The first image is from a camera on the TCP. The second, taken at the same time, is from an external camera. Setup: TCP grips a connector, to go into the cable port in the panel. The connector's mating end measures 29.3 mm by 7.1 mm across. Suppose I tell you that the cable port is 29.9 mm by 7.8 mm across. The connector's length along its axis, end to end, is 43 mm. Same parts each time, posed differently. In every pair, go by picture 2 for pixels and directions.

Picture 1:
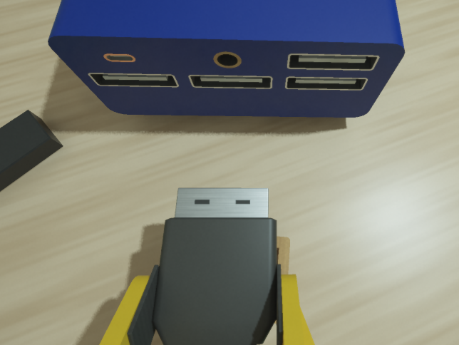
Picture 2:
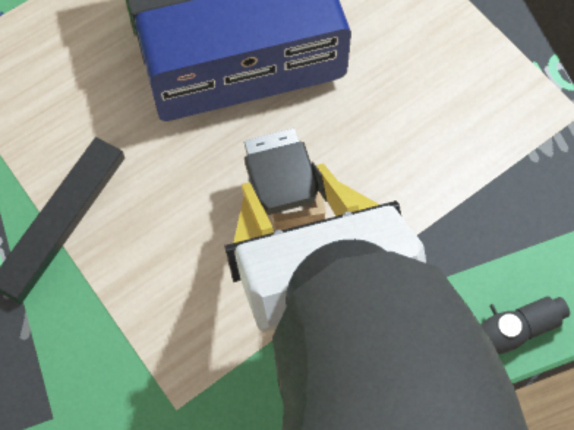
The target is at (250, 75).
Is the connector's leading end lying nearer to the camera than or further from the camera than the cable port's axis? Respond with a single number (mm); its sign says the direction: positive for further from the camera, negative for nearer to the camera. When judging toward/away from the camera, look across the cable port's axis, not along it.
0.0

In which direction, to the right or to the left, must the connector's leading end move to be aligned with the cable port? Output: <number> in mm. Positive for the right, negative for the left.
0.0

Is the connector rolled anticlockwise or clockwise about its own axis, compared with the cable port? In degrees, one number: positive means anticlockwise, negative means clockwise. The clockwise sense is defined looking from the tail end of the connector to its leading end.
0

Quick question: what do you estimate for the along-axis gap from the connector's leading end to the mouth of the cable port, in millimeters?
42.0 mm

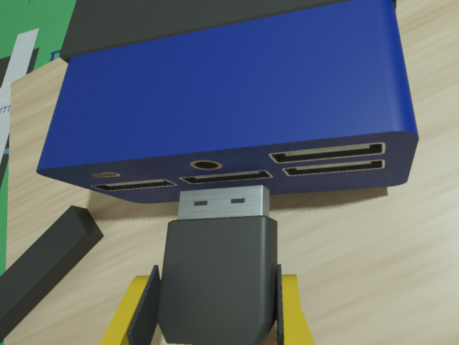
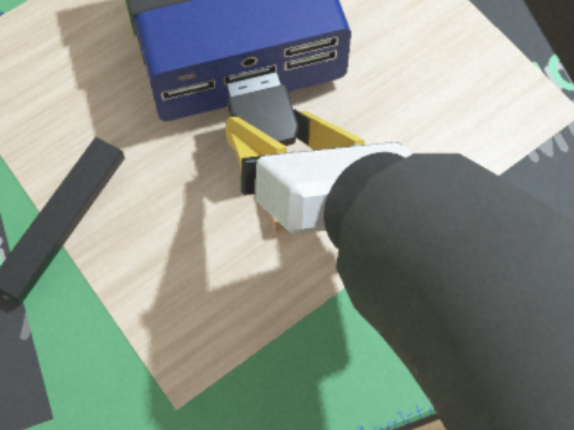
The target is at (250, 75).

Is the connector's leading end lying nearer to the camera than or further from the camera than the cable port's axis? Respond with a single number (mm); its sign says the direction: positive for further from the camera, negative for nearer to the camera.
-0.2

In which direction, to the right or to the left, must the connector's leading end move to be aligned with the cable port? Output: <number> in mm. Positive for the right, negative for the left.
0.0

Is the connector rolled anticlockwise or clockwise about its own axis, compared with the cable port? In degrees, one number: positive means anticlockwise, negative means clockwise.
0

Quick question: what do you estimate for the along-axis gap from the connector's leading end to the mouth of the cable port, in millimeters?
4.5 mm

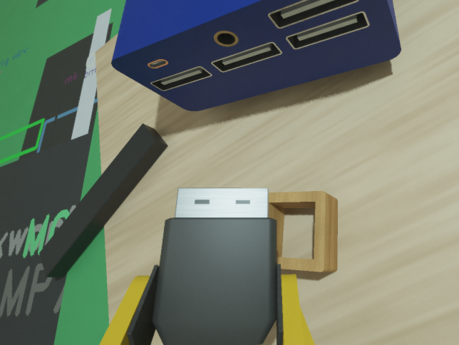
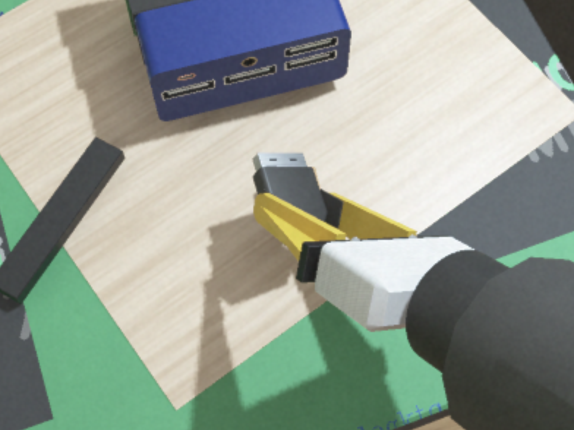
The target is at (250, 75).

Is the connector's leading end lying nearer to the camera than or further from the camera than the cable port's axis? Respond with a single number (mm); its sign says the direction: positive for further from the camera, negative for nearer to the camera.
-9.1

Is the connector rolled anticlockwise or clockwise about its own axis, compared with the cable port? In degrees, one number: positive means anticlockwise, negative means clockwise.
-30

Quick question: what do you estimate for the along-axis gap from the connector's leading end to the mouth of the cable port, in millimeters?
58.9 mm

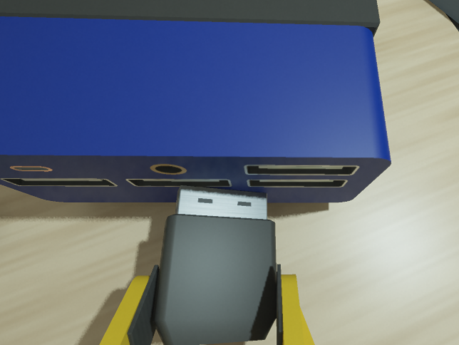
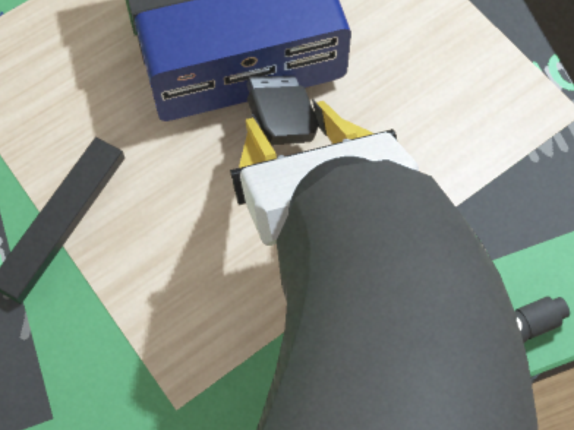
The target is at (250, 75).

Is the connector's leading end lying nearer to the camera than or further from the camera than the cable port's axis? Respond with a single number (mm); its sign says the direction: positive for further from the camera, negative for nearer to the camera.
11.5

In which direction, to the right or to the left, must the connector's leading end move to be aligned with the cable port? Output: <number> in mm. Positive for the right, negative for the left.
-10.6

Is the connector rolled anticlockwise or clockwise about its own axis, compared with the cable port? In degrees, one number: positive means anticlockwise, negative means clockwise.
-20

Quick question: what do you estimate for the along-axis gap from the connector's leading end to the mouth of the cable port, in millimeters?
0.5 mm
